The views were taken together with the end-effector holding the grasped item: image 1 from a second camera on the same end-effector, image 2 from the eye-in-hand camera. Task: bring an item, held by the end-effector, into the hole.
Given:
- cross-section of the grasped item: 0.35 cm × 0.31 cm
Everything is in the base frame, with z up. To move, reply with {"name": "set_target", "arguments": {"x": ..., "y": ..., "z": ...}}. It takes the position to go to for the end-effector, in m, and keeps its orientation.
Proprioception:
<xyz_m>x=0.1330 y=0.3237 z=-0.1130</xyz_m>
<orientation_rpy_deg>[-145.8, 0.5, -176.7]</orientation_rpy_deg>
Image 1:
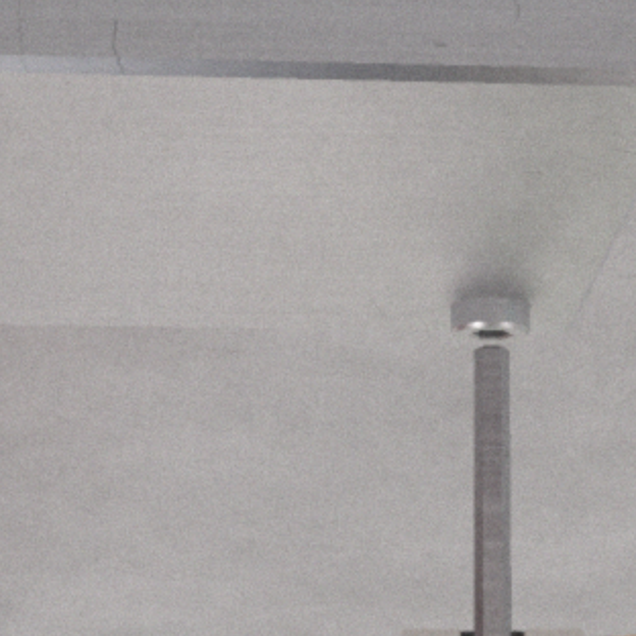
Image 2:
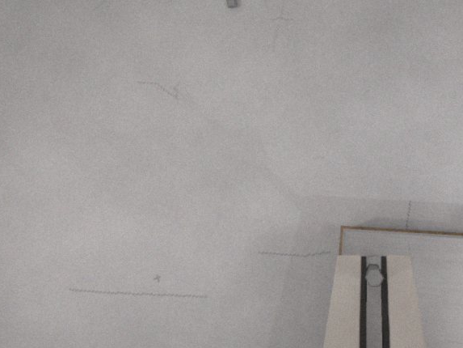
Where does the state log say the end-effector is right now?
x=0.1330 y=0.3237 z=-0.1130
